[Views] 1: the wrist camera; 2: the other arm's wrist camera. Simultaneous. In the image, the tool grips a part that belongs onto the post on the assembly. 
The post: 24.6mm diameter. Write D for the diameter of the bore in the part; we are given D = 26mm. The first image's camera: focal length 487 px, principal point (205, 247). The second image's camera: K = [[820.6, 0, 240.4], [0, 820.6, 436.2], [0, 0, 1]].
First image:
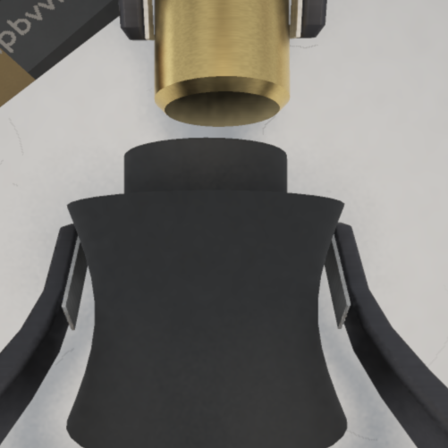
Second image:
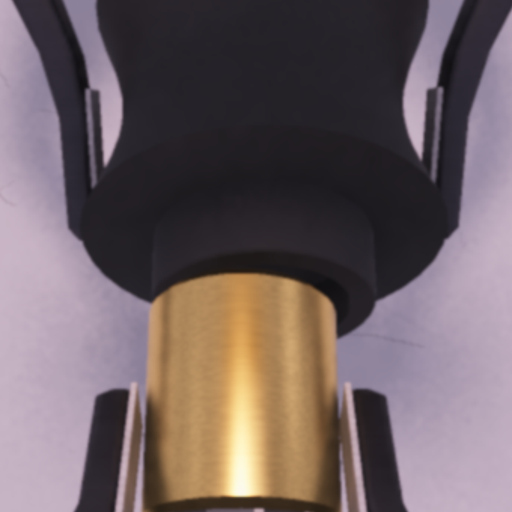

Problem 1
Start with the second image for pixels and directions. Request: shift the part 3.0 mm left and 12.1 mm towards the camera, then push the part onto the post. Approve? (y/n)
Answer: Yes. It's already straight, so go ahead.
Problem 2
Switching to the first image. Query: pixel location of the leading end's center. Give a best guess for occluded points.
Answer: (205, 157)
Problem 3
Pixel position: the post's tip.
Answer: (221, 111)
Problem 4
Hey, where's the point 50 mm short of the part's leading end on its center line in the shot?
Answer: (206, 400)
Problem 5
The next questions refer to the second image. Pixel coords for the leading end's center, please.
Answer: (263, 308)
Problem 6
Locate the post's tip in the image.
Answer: (242, 307)
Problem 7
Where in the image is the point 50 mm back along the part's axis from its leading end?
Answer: (261, 39)
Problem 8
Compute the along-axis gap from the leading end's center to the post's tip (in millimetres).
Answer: 5.9 mm
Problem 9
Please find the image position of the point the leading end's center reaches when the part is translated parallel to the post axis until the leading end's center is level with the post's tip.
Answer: (263, 344)
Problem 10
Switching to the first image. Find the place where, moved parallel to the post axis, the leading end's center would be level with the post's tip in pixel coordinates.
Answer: (205, 129)
